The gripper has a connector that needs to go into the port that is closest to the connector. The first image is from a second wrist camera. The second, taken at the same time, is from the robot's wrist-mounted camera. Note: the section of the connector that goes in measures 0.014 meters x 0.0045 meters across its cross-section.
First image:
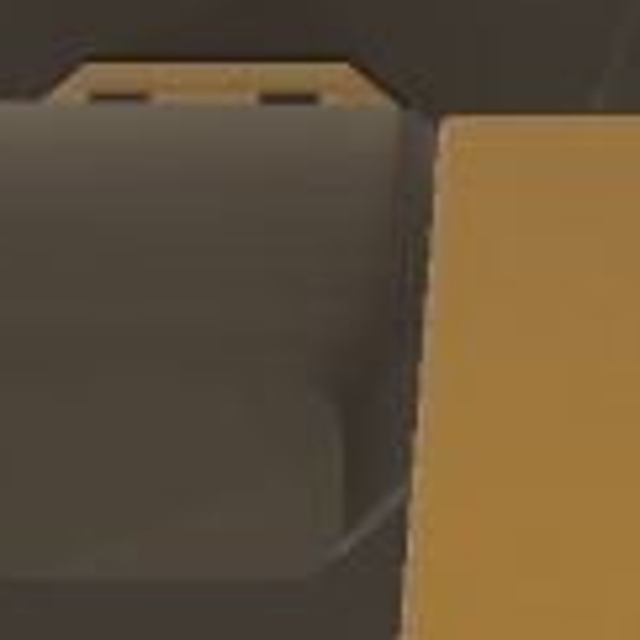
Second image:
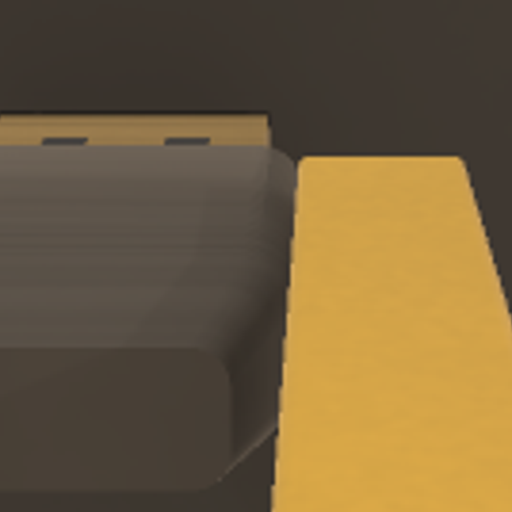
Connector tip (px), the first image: (218, 116)
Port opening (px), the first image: (220, 114)
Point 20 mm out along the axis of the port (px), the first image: (152, 338)
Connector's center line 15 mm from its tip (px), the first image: (167, 276)
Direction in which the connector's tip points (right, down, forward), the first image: [0.00, -0.21, 0.98]
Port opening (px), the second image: (134, 154)
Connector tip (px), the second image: (135, 155)
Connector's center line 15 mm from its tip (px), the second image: (101, 270)
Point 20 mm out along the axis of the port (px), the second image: (83, 317)
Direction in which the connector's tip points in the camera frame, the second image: [0.00, -0.21, 0.98]
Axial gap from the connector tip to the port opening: 0.2 mm
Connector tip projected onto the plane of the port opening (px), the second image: (136, 153)
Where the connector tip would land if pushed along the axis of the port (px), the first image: (218, 114)
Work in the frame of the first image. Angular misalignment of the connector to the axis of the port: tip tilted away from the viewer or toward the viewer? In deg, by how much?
0°
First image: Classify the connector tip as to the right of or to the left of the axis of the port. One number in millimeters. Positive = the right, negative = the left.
-0.1
